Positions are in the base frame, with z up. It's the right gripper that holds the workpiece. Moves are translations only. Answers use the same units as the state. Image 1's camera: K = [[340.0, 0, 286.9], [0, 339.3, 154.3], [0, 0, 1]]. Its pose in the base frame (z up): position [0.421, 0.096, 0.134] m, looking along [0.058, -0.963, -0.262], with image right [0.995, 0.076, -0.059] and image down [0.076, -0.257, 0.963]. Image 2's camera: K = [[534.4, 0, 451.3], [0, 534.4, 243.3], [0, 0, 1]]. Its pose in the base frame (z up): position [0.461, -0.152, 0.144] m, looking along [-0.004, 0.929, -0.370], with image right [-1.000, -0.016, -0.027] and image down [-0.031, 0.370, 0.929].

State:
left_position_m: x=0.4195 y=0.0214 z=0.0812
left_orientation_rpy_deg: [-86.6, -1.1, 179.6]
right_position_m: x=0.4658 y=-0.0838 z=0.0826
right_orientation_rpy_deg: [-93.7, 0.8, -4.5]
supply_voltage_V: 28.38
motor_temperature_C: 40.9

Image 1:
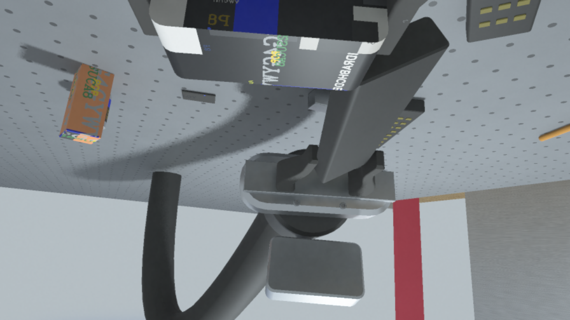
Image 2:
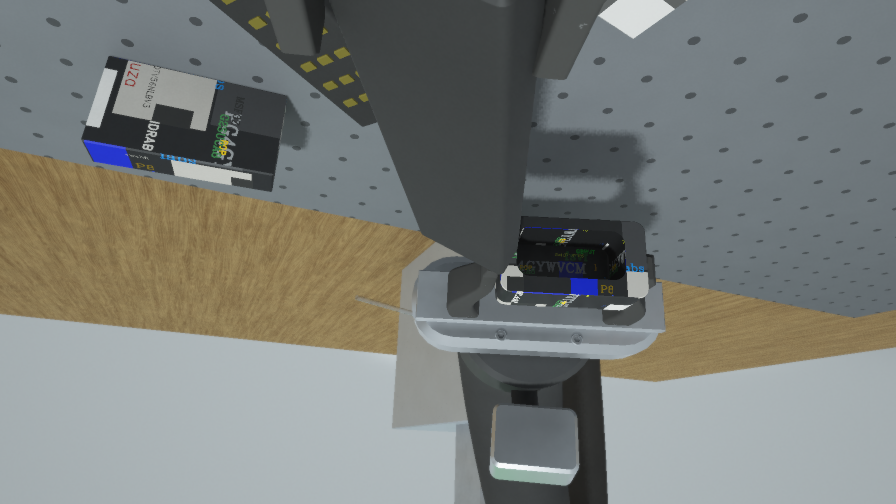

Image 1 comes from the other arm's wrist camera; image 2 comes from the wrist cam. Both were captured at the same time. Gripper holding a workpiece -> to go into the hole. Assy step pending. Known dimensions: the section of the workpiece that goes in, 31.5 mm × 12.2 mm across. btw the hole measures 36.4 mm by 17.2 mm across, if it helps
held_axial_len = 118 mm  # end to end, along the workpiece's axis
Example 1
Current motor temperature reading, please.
40.9 C
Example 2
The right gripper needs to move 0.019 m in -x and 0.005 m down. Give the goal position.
x=0.4468 y=-0.0838 z=0.0776
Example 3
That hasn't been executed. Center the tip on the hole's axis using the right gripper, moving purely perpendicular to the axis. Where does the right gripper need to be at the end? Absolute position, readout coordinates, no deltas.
x=0.4312 y=-0.0836 z=0.0854
